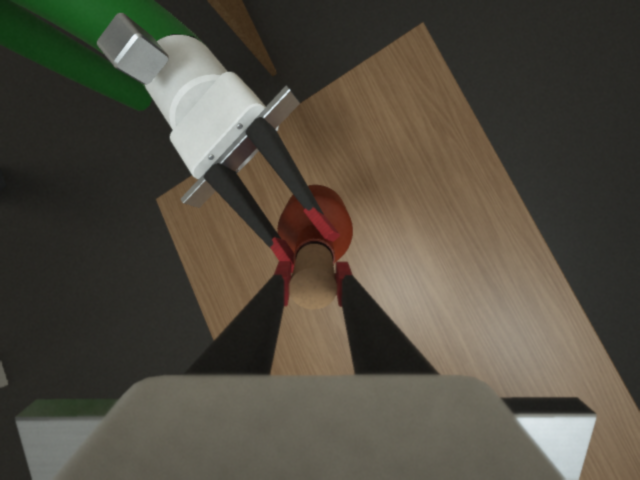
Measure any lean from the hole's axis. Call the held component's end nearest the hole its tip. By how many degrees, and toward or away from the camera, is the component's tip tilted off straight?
5 degrees, toward the camera.
